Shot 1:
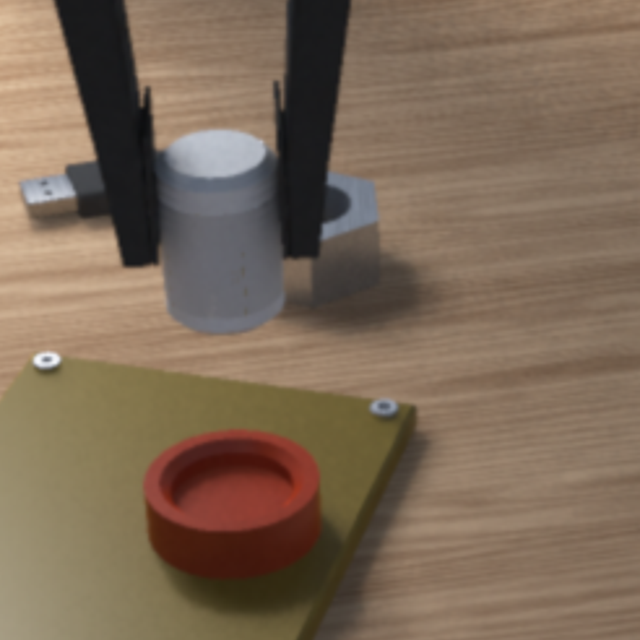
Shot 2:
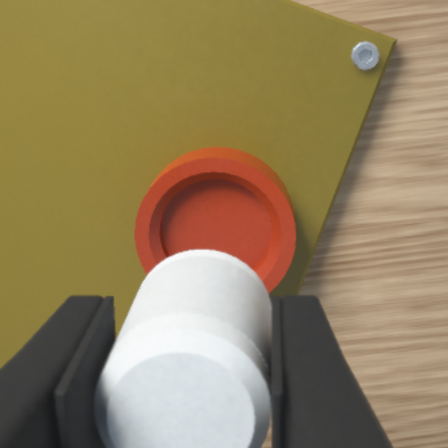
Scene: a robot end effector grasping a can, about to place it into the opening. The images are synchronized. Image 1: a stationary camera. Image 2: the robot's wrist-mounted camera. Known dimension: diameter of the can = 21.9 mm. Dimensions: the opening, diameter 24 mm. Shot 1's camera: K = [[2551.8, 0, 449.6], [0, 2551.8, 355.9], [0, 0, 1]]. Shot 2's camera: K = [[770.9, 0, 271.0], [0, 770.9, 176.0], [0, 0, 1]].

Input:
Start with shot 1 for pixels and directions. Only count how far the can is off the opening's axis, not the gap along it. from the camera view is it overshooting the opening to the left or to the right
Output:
to the right
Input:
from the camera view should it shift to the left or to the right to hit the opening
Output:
to the left
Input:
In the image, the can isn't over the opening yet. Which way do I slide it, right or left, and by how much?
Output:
Left, 1 mm
